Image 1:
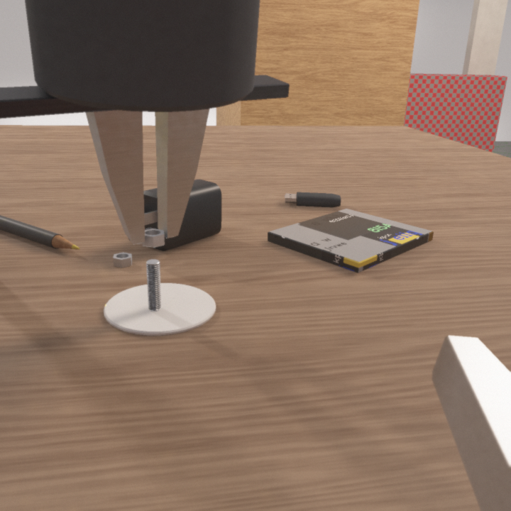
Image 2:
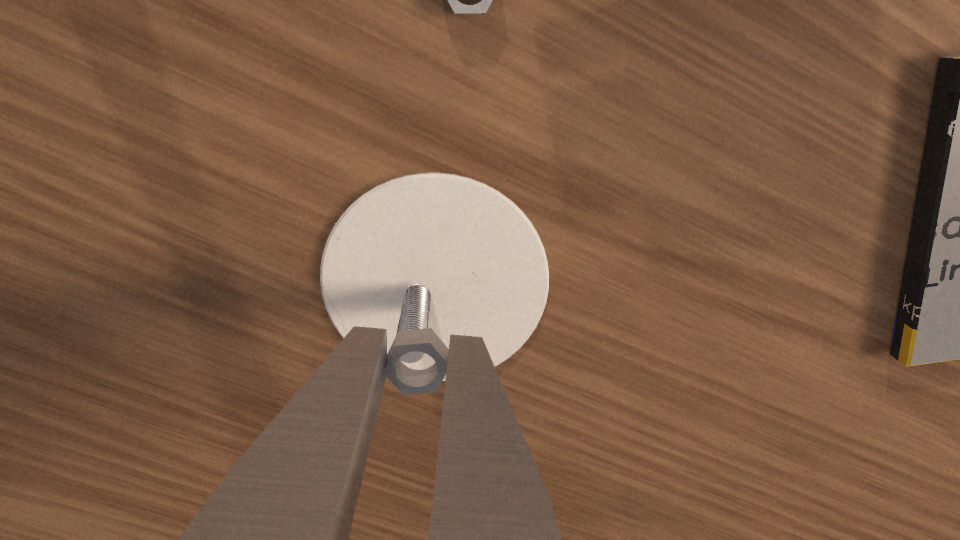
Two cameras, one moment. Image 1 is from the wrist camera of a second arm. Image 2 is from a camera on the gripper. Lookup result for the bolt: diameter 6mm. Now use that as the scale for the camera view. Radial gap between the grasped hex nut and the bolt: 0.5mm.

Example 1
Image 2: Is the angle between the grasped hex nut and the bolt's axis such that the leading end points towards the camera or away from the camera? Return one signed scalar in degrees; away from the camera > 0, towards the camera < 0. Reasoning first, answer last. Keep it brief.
If it were straight, the grasped hex nut would be seen about 32° from end-on
It's seen about 32° from end-on
Its rear end leans 32 - 32 = 0°
So: 0
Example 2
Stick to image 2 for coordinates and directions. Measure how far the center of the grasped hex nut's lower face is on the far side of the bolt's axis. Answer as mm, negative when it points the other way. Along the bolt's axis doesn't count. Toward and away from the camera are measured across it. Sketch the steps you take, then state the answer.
Image 2: leading end at (418, 352), bolt at (409, 350)
Image 1: leading end at (153, 243), bolt at (152, 261)
Let g be the gap along the axis, d the offset away from image 2's camera, and s the offset to the right in image 2
s ≈ 1.6 mm
In image 2 it looks 0.3 mm out along the axis: 0.53 g + 0.85 d - 0.01 s = 0.3
In image 1 it looks 8.0 mm out along the axis: 0.93 g - 0.35 d + 0.1 s = 8.0
Solving: g = 6.9 mm, d = -4.0 mm
So: -4.0
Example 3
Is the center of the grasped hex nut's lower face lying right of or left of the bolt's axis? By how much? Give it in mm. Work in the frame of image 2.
right, 1.6 mm
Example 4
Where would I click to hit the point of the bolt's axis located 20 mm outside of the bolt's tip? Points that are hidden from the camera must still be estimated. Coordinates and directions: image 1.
(151, 217)
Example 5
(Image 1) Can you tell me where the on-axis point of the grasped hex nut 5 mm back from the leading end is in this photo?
(152, 232)
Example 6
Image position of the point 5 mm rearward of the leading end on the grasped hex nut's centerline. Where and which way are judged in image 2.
(416, 369)
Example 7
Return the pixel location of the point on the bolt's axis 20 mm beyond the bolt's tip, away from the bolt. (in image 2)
(398, 418)
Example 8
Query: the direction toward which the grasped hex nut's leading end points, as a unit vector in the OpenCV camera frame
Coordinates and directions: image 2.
[-0.03, -0.40, 0.92]
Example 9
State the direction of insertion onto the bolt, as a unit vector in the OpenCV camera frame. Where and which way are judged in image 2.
[-0.03, -0.40, 0.92]
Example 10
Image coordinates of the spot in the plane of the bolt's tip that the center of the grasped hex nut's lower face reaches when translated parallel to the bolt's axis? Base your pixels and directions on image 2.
(420, 332)
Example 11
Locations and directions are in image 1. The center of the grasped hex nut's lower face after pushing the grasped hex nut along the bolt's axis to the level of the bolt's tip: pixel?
(153, 258)
